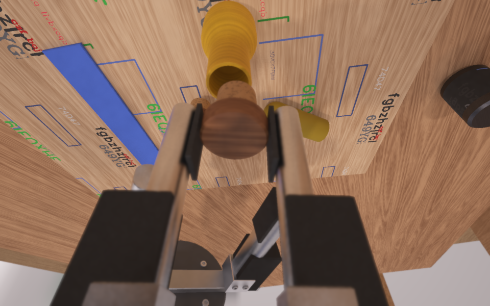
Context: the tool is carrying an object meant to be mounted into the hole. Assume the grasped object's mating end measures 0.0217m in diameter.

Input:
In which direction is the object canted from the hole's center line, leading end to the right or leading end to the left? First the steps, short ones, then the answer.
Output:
Leading end at (236, 97)
30 mm back along its center line: (234, 139)
If it were straight, that would be at (237, 139)
The difference has a component of 3.6 px to the left
At about 2.27 px/mm, that's 3.6 / 2.27 = 1.6 mm
Its rear end leans asin(1.6 / 30) = 3° that way, so its leading end points to the right
Final answer: right
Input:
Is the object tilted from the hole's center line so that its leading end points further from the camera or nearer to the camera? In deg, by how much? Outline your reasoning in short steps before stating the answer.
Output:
If it were straight, the object would be seen about 37° from end-on
It's seen about 37° from end-on
Its rear end leans 37 - 37 = 0°
Final answer: 0°
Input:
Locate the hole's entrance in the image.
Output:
(228, 84)
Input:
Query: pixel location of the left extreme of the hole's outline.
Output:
(208, 83)
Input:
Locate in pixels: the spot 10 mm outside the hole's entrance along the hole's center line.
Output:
(228, 95)
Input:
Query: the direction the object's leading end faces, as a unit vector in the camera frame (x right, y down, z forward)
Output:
[0.01, -0.78, 0.63]
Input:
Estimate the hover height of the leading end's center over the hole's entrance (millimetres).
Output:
12.1
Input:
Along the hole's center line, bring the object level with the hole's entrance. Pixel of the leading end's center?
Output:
(236, 84)
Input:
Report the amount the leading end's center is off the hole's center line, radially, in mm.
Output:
4.3
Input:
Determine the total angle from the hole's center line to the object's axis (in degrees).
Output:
3
